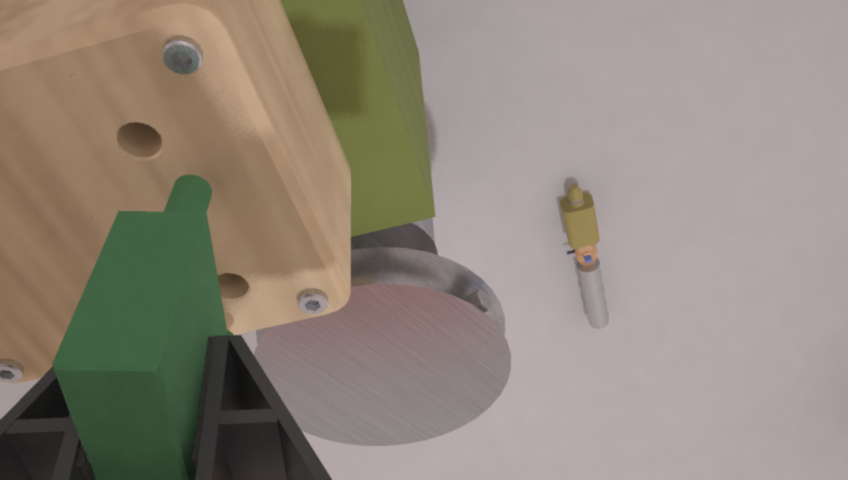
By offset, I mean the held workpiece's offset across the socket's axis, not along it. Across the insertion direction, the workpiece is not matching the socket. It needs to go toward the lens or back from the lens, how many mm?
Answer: Toward the lens, 6 mm.
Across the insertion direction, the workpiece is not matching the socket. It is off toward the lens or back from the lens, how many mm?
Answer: Back from the lens, 6 mm.
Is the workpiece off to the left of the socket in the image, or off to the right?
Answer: It's off to the right.
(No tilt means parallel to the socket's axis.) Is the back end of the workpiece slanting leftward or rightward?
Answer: It slants leftward.
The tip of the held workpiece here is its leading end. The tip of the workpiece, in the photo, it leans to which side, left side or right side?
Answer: right
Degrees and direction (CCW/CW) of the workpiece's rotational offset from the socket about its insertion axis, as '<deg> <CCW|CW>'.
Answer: 16 CW
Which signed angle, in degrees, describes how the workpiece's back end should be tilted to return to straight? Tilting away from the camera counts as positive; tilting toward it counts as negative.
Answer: +2°
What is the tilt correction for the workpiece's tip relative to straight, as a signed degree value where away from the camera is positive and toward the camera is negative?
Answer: -2°
